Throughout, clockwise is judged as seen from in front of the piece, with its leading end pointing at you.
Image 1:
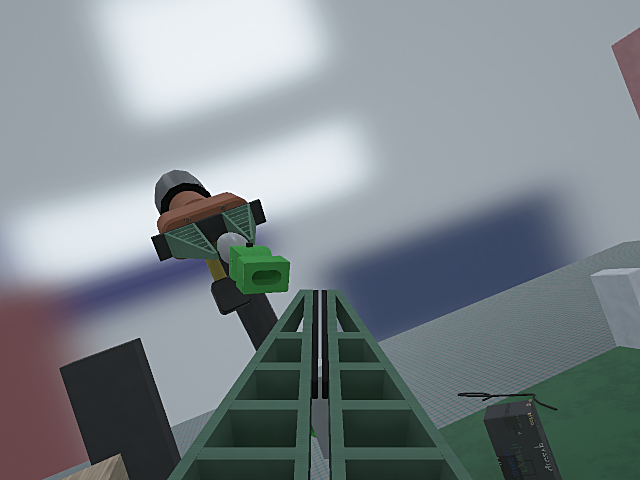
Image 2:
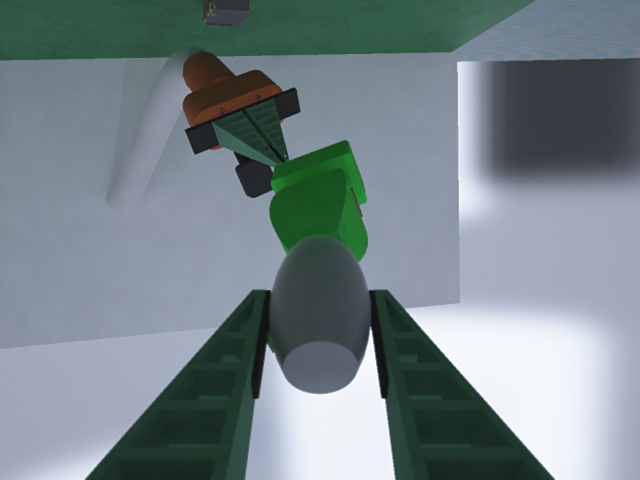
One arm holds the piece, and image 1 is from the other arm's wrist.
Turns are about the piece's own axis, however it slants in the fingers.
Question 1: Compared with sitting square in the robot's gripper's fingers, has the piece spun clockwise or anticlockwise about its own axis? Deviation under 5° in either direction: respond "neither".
Clockwise
